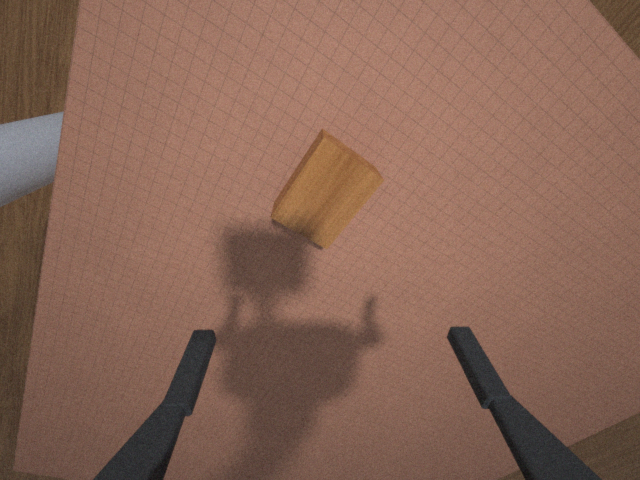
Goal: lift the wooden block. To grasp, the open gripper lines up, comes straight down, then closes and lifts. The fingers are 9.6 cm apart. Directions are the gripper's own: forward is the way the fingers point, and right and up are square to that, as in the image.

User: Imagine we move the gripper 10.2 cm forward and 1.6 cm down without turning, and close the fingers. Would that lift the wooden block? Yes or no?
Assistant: No
